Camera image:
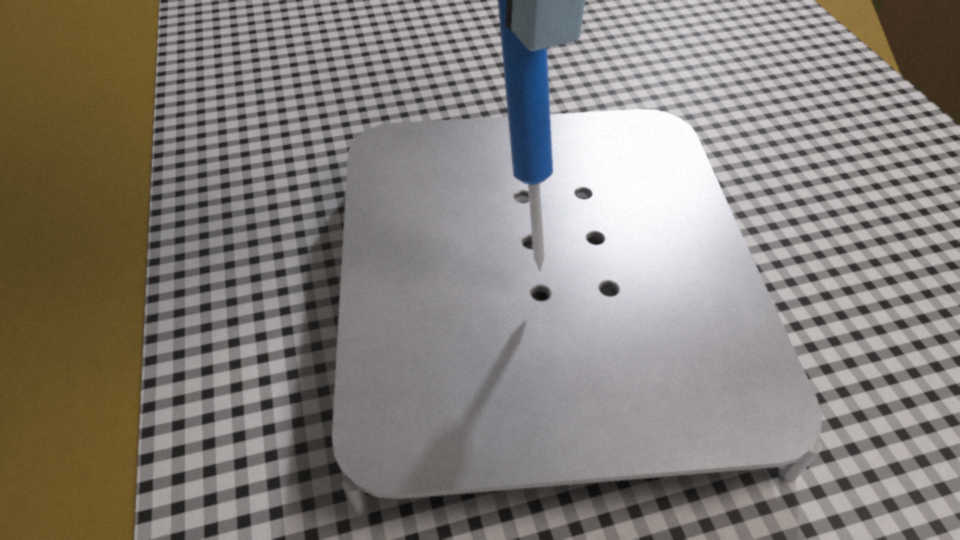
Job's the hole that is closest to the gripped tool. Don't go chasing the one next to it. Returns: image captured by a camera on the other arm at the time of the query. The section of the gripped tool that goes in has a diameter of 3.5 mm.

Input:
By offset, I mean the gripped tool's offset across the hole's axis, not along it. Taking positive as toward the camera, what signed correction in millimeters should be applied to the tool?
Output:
+1.9 mm

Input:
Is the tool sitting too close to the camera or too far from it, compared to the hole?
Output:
Too far

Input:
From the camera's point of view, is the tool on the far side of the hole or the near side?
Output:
The far side

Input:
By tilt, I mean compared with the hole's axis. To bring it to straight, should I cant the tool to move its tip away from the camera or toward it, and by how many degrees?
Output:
Tip away from the camera, 14°

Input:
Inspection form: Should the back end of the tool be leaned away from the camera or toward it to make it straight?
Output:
The back end should be leaned 14° toward the camera.

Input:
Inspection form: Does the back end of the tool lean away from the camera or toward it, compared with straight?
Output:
The back end leans 14° away from the camera.

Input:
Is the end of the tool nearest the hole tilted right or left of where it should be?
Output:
right

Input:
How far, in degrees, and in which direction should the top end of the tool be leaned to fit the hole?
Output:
8° to the right

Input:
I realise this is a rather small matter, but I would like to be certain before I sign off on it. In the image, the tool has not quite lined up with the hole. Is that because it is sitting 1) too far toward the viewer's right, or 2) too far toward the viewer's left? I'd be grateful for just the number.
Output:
2

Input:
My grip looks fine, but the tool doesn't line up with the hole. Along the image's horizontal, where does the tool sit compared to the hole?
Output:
To the left of it.

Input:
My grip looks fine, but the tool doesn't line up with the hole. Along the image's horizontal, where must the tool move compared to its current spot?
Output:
To the right of it.
